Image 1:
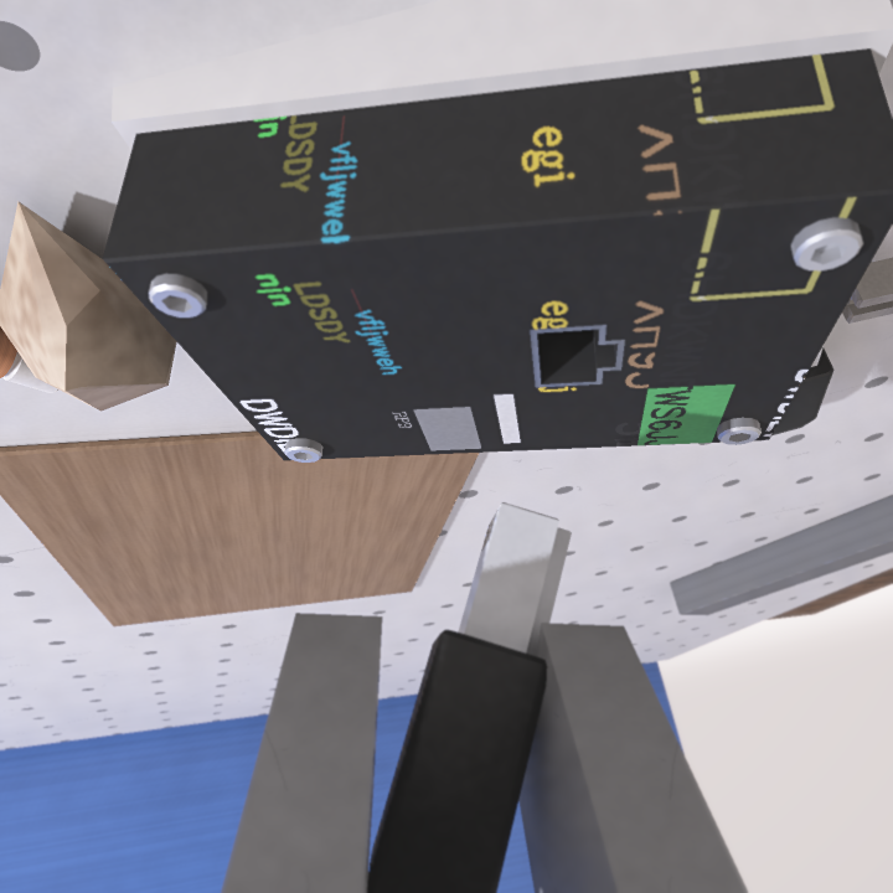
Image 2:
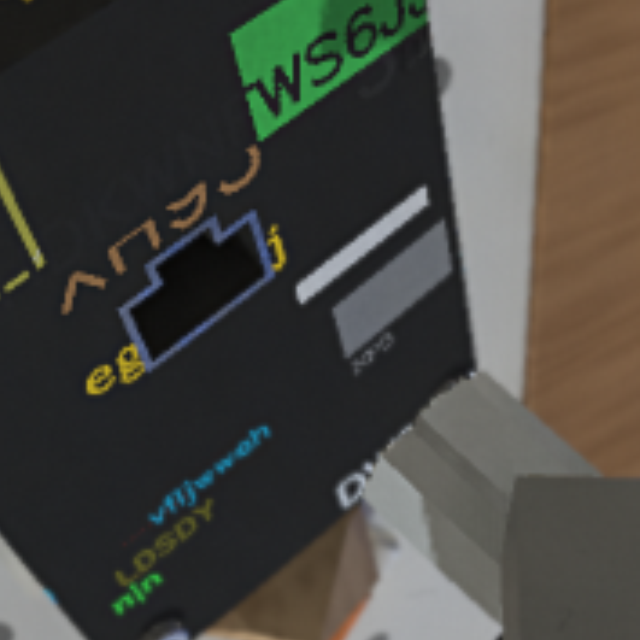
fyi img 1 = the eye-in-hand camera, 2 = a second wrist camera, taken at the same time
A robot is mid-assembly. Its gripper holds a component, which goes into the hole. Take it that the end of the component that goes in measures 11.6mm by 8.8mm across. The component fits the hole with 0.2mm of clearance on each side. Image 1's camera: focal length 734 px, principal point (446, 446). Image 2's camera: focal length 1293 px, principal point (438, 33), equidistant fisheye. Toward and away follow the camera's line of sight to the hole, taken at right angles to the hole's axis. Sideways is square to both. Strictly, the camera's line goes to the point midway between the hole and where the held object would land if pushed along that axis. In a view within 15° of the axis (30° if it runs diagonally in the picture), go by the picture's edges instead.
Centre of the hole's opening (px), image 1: (568, 358)
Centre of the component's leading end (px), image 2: (420, 431)

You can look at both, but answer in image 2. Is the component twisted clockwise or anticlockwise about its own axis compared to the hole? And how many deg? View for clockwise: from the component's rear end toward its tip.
Clockwise, 14 degrees

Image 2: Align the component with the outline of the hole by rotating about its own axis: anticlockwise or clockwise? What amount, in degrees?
Anticlockwise, 14 degrees
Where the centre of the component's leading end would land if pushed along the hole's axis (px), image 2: (265, 300)

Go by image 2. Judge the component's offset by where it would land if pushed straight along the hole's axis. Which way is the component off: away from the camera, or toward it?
away

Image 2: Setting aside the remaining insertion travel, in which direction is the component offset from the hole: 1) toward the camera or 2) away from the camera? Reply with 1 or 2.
2

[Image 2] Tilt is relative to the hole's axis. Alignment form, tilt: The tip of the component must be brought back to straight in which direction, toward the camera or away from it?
The tip must be brought back 15° away from the camera.

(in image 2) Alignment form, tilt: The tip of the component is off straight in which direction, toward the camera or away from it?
The tip is off straight by 15° toward the camera.
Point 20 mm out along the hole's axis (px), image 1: (576, 517)
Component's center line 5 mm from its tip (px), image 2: (469, 475)
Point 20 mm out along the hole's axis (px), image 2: (371, 444)
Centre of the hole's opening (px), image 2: (199, 291)
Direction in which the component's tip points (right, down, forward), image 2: [-0.72, -0.59, 0.37]
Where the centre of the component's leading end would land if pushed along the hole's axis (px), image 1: (519, 382)

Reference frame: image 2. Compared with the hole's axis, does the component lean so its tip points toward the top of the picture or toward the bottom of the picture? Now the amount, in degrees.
Up, 3 degrees

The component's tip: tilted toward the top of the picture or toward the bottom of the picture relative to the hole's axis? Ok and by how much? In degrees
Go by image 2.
Up, 3 degrees
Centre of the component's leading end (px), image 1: (521, 521)
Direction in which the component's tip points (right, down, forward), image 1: [0.28, -0.90, 0.33]

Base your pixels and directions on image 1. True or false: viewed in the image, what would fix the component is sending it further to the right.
True

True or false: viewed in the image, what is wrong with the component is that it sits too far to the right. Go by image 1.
False
